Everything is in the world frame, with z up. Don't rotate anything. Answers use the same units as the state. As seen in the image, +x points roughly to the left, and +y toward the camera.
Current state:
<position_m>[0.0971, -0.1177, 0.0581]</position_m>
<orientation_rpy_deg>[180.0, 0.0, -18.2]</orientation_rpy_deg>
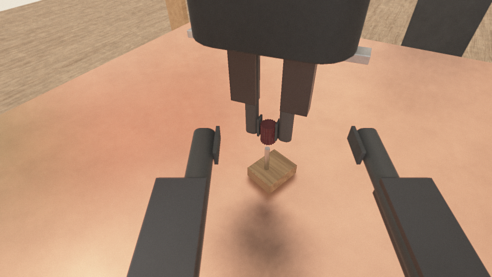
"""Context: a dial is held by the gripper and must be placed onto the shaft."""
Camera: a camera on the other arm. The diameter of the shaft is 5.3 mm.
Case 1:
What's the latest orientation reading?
[180.0, 0.0, -18.2]
